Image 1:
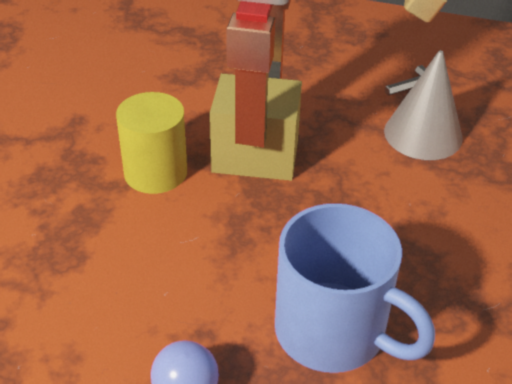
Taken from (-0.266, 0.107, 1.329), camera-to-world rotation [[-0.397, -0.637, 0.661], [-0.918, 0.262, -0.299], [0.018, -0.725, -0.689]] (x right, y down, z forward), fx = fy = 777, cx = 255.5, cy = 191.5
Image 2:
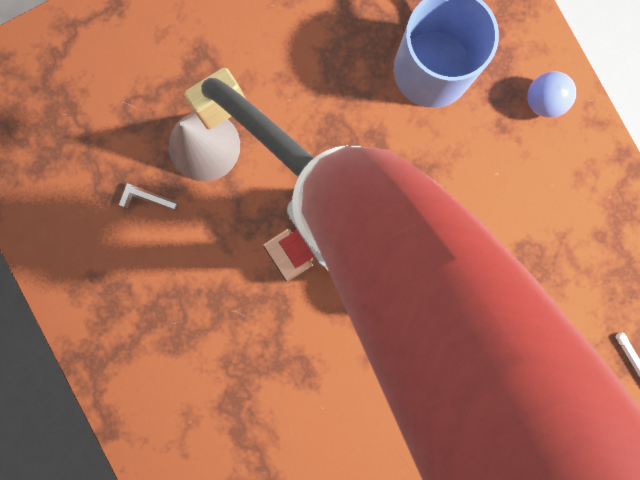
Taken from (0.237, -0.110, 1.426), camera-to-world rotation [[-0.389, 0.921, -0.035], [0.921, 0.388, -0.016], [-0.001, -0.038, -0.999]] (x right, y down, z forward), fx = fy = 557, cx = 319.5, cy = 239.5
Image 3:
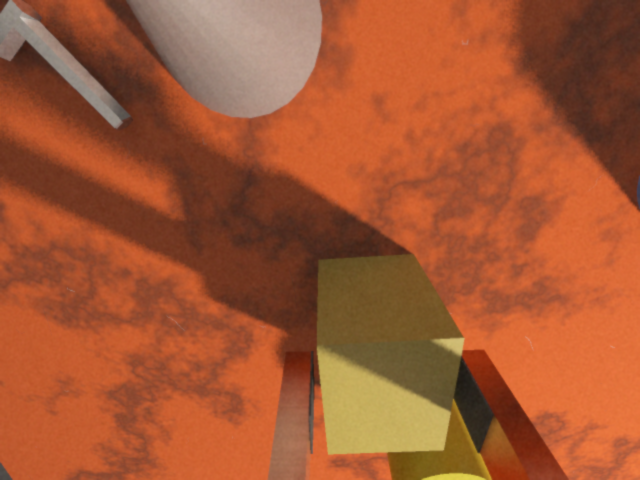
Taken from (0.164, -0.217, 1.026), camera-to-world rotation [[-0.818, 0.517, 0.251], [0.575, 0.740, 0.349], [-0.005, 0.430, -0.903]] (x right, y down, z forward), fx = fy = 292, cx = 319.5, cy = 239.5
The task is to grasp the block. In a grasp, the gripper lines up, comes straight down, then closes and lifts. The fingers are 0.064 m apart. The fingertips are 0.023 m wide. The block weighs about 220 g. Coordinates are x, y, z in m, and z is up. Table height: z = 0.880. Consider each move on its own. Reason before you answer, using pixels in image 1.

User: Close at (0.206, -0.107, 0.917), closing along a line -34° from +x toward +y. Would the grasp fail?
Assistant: Open fingertips: (250, 147) and (263, 101)
Their height above the table: 0.037 m
Way in: clear.
The fingers overlap it by 0.028 m from their tips.
Width at the pads: 0.054 m
Once gripped, the pads press on it head-on.
Weight: about 220 g
Center of mass: (256, 127), 0.002 m horizontally from the middle of where it's gripped
The pads can hold that.
Answer: No

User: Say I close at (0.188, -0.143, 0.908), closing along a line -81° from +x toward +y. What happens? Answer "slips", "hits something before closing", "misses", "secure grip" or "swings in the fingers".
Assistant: Open fingertips: (272, 146) and (334, 121)
Their height above the table: 0.028 m
Way in: a finger hits the block at (281, 119).
Answer: hits something before closing
